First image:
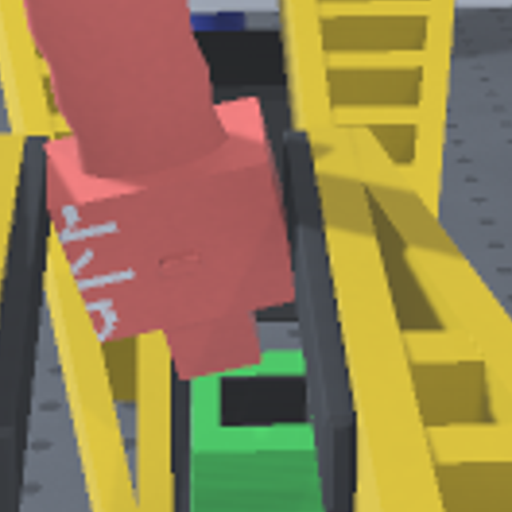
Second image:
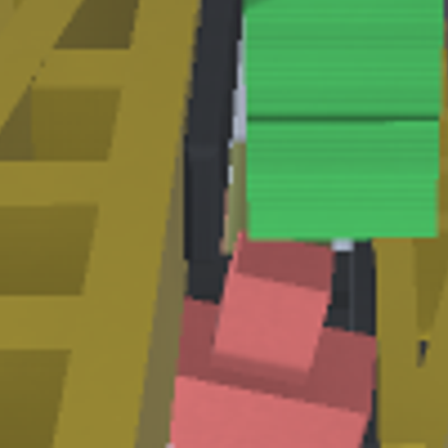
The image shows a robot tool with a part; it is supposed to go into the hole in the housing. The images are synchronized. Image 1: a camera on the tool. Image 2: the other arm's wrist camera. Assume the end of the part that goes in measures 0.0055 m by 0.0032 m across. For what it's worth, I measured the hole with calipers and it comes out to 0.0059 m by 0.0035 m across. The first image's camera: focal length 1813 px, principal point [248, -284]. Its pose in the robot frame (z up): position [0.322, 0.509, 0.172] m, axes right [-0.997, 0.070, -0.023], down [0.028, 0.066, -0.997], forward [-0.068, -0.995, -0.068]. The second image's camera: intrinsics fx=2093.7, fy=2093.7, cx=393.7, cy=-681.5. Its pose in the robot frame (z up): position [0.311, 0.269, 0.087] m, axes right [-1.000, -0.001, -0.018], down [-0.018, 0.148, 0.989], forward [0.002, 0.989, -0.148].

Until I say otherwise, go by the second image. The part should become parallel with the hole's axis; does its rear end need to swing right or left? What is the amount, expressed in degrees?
Right, 11.5°
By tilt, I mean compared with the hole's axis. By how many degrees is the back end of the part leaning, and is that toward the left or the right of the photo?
11.5°, toward the left.
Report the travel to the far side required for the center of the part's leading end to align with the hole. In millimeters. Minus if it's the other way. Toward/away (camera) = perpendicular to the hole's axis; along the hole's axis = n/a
-0.5
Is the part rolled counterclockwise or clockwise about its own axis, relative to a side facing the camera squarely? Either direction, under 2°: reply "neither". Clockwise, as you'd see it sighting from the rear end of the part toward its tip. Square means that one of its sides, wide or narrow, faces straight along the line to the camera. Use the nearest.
Clockwise
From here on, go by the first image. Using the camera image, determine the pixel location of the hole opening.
[264, 400]
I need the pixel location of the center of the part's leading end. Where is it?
[219, 352]
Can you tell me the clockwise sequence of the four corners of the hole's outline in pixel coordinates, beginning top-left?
[220, 378], [305, 376], [309, 422], [222, 424]
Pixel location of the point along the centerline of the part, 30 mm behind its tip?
[118, 44]
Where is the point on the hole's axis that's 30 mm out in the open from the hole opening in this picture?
[277, 112]
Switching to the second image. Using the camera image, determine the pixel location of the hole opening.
[342, 181]
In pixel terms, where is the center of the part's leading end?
[284, 260]
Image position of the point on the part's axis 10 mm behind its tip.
[251, 385]
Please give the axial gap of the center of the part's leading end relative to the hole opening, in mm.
6.5 mm
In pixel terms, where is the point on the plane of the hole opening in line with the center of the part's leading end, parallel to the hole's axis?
[284, 175]
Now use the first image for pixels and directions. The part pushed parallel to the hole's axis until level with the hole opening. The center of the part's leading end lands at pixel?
[218, 407]
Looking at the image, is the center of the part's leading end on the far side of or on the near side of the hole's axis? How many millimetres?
Near side, 0.7 mm
